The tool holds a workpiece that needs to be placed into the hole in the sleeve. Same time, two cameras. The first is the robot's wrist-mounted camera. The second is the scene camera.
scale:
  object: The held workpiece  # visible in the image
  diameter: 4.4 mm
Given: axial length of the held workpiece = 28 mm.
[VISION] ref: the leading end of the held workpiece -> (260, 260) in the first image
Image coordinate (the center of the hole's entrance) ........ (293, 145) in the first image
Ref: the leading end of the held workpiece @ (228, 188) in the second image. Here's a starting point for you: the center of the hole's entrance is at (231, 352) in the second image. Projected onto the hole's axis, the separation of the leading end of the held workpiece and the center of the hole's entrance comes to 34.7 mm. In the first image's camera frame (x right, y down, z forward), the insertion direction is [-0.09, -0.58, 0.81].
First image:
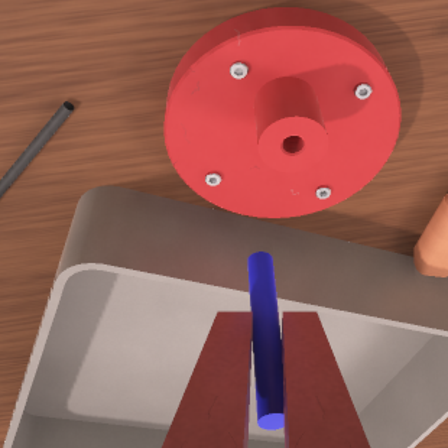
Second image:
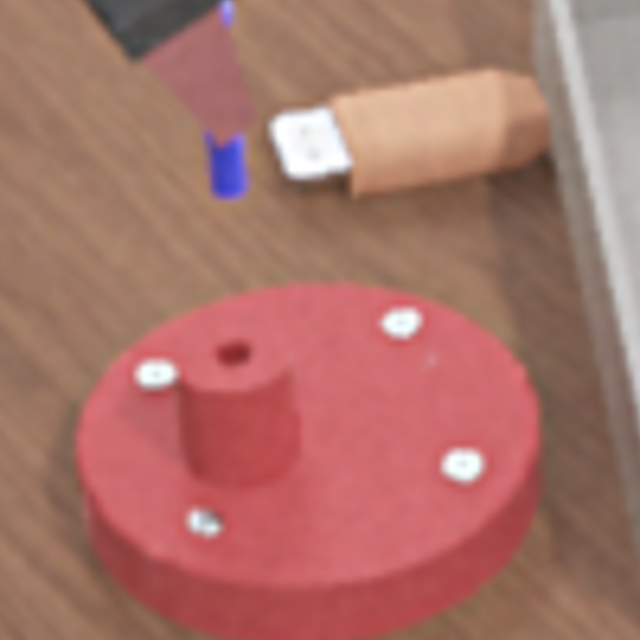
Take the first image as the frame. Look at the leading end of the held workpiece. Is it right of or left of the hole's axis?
Left

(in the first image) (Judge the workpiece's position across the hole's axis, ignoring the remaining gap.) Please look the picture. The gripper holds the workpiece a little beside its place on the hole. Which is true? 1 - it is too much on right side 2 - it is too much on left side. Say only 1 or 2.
2

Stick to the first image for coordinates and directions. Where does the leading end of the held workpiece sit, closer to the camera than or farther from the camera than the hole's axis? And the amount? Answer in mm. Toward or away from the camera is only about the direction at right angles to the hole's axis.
3.4 mm closer

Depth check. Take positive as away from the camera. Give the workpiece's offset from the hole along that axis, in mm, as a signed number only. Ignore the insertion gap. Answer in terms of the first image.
-3.4

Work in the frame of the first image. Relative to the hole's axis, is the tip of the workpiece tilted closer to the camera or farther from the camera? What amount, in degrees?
0°
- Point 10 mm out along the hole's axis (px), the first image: (298, 174)
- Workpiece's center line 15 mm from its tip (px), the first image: (266, 337)
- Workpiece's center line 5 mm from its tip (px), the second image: (225, 156)
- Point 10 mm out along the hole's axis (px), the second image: (226, 293)
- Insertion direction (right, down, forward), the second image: [0.02, 0.79, 0.61]
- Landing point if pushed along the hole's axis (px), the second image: (249, 399)
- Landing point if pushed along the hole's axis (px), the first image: (249, 139)
